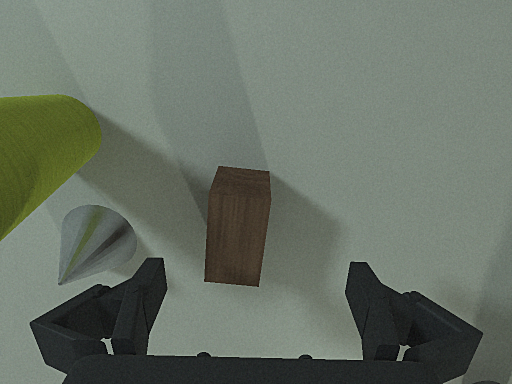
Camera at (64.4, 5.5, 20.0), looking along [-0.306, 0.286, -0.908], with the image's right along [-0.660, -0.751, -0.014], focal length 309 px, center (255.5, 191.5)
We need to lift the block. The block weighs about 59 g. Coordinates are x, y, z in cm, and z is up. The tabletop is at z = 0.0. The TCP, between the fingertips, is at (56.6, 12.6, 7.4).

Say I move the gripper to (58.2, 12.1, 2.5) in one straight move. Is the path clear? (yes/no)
yes

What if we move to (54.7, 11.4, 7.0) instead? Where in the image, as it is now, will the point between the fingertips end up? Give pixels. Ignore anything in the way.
(297, 280)

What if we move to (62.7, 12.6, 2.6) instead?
(190, 160)

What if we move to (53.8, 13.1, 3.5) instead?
(279, 265)

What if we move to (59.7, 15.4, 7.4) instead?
(174, 268)

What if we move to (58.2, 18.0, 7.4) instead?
(162, 308)

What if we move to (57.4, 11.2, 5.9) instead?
(267, 235)

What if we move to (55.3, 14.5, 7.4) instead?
(245, 308)

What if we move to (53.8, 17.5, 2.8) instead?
(232, 291)
